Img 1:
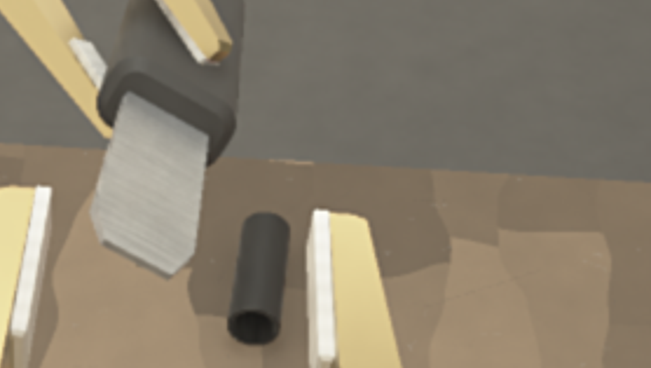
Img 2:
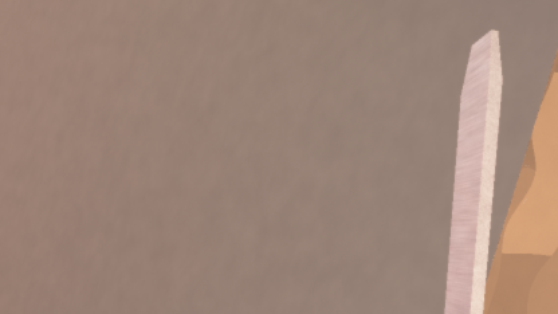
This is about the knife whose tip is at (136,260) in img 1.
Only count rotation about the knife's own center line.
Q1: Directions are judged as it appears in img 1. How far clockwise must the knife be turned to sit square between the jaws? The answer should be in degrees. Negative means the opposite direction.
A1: +17
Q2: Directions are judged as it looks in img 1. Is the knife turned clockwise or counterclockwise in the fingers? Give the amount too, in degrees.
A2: Counterclockwise, 17°
